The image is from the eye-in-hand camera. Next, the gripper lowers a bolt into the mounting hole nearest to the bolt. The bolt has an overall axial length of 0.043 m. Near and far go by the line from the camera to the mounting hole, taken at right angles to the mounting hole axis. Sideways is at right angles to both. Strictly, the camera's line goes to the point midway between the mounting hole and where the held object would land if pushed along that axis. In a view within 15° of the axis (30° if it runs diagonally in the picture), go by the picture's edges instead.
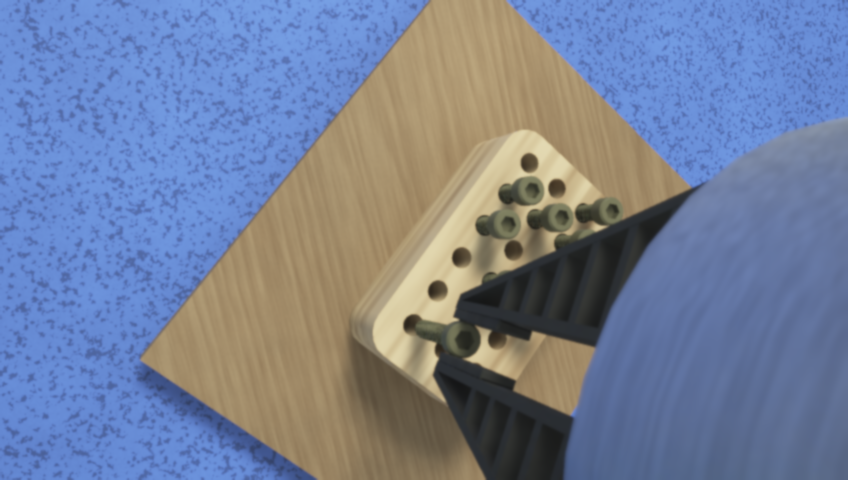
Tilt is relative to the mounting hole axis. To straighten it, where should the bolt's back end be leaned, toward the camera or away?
It should be leaned away from the camera.
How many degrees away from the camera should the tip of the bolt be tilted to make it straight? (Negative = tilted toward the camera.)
-7°
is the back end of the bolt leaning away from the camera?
no
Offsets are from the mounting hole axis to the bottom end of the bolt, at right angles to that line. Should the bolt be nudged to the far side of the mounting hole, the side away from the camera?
No
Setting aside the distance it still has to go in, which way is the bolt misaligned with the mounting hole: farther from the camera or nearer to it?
Farther
